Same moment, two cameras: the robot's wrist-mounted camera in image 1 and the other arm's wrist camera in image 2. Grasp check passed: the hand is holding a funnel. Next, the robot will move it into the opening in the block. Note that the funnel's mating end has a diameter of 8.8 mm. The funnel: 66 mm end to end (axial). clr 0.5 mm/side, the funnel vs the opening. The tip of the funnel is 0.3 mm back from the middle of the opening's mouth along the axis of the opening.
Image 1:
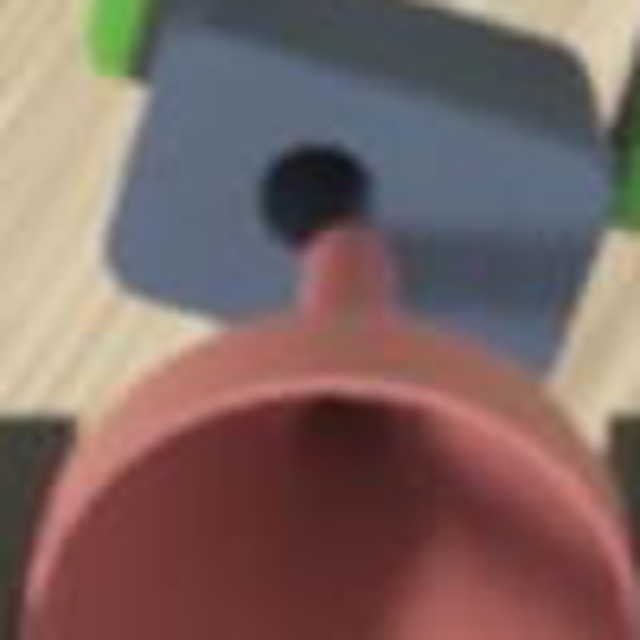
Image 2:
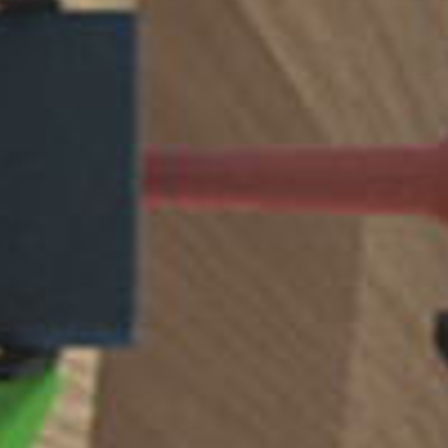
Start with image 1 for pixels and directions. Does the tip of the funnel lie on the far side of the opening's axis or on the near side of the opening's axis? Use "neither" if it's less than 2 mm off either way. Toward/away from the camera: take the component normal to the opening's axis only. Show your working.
Image 1: tip at [349, 266], opening at [317, 199]
Image 2: tip at [141, 177], opening at [139, 212]
Let g be the gap along the axis, d the offset away from image 1's camera, and s the offset to the right in image 1
s ≈ 2.9 mm
In image 1 it looks 5.3 mm out along the axis: 0.36 g + 0.93 d - 0.02 s = 5.3
In image 2 it looks 0.3 mm out along the axis: 1.0 g = 0.3
Solving: g = 0.3 mm, d = 5.6 mm
=> Far side
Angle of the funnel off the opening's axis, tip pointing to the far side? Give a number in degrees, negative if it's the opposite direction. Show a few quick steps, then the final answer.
Tip at [349, 266]
50 mm back along its center line: [338, 538]
If it were straight, that would be at [337, 569]
The difference has a component of 31.0 px to the near side
At about 13.86 px/mm, that's 31.0 / 13.86 = 2.2 mm
Its back end leans asin(2.2 / 50) = 3° that way, so its tip points to the far side
=> 3
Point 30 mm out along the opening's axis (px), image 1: [305, 352]
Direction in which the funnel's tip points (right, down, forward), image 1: [0.00, -0.34, 0.94]
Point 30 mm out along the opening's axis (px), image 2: [391, 212]
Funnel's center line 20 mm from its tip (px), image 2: [304, 179]
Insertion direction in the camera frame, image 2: [-1.00, 0.00, 0.07]
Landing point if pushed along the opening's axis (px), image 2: [138, 177]
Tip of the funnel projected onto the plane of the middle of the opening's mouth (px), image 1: [349, 264]
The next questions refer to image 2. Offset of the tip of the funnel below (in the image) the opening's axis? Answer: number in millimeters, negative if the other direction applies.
-4.3
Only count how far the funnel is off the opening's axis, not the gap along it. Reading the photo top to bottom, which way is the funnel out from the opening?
Toward the top
